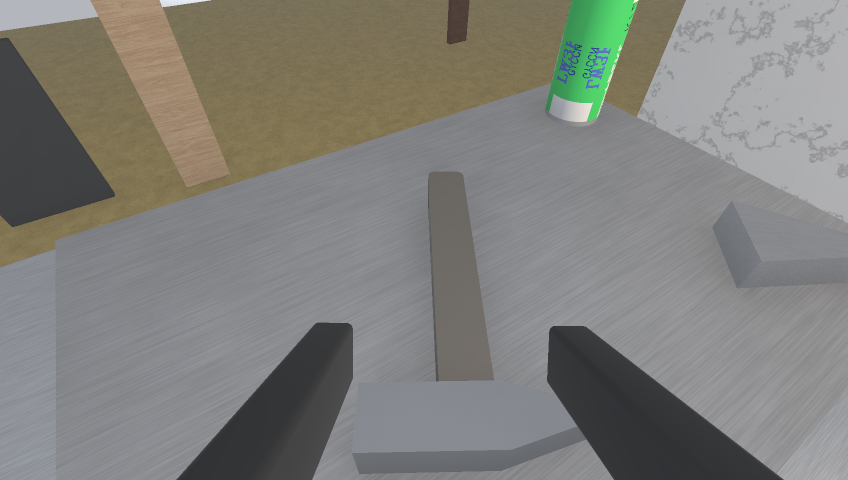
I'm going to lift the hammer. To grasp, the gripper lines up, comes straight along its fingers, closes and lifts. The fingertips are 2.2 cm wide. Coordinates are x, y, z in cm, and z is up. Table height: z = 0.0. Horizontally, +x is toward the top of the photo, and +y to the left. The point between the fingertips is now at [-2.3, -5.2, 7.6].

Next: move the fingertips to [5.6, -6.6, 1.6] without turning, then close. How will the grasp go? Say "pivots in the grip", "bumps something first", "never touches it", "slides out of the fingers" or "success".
pivots in the grip
